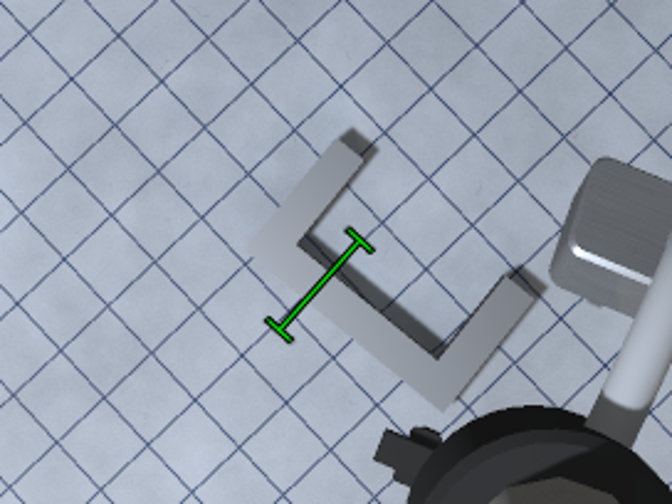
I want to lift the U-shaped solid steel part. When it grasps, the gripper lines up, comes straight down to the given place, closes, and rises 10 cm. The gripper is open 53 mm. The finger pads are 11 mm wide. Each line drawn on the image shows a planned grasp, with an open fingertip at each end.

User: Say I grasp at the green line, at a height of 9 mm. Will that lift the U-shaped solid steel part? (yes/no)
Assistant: yes
